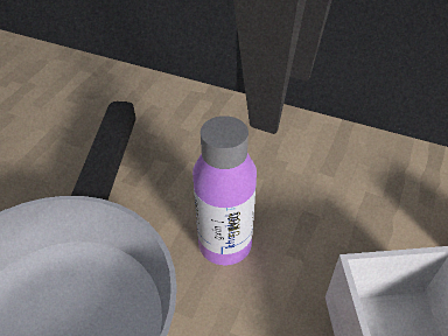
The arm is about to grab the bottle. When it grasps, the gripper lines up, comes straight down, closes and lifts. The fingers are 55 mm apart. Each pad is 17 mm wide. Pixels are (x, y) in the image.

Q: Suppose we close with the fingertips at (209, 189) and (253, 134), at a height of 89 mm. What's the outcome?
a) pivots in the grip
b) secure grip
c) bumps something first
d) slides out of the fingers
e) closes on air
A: b
